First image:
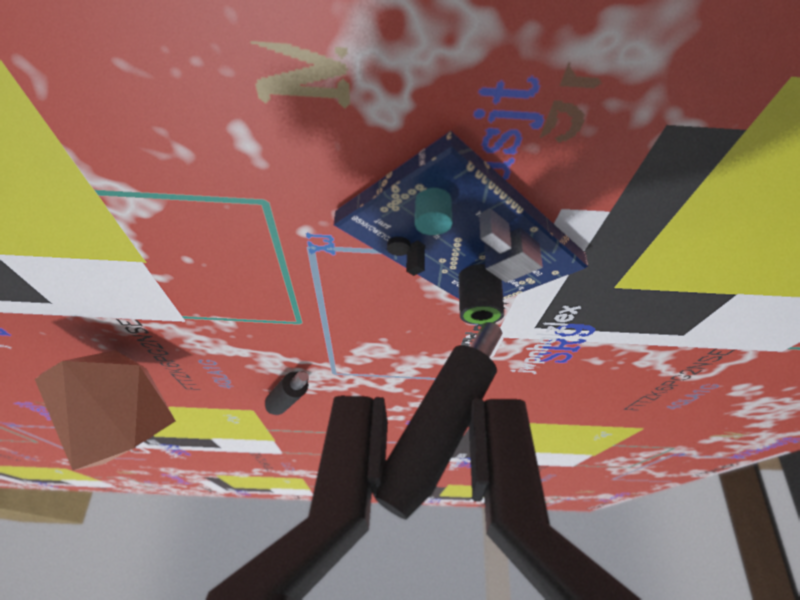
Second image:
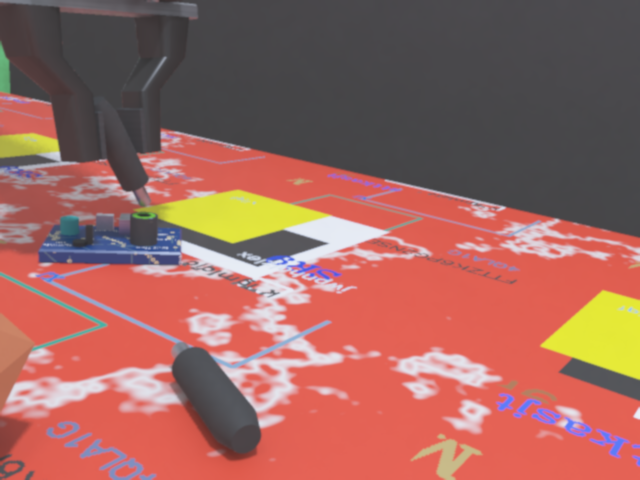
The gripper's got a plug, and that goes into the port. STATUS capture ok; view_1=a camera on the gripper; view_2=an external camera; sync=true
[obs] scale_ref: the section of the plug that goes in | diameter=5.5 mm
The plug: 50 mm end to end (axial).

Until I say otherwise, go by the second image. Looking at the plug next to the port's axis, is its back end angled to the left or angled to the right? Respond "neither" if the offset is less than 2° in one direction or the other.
Left

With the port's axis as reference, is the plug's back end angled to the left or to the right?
Left
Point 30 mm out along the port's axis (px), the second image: [145, 144]
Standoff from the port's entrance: 4 mm
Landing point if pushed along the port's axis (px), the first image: [492, 312]
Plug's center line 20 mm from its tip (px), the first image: [457, 391]

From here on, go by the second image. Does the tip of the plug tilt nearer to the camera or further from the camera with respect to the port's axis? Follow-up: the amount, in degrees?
18° further

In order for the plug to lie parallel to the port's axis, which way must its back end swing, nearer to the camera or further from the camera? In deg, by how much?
18° further
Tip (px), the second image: [146, 204]

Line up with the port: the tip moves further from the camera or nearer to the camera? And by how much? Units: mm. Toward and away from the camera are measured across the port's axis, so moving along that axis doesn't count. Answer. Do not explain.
3 mm nearer

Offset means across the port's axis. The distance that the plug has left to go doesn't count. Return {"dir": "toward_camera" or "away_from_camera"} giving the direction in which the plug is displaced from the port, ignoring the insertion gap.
{"dir": "away_from_camera"}
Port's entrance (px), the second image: [144, 215]
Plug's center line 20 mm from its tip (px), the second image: [126, 165]
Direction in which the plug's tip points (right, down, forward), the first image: [0.51, -0.71, 0.48]
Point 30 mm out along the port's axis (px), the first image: [488, 432]
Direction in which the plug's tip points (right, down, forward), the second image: [0.25, 0.75, 0.61]
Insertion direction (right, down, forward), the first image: [0.03, -0.87, 0.49]
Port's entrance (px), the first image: [481, 315]
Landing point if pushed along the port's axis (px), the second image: [145, 213]
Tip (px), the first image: [493, 327]
